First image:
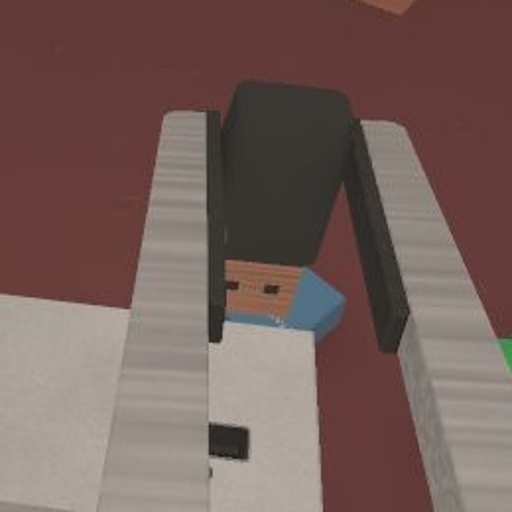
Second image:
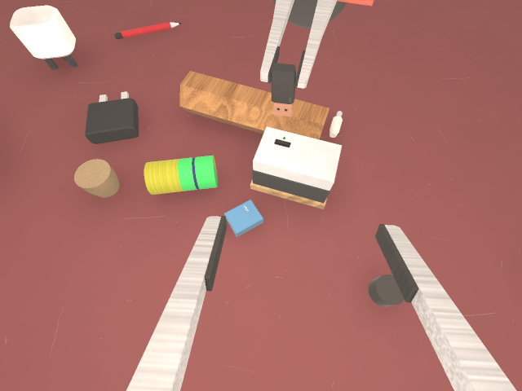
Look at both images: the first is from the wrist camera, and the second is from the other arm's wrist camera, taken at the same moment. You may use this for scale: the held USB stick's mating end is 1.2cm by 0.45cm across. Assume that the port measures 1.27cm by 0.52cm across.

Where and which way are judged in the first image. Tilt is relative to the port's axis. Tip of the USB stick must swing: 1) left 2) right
2
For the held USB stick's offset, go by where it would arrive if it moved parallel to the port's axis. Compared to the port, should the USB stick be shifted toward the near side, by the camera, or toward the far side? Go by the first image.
Toward the near side, 1 mm.
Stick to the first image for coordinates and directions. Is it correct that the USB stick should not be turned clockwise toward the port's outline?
No
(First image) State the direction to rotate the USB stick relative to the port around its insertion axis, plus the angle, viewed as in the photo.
clockwise, 4°
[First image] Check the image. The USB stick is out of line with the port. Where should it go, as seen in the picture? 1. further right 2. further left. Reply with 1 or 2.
2
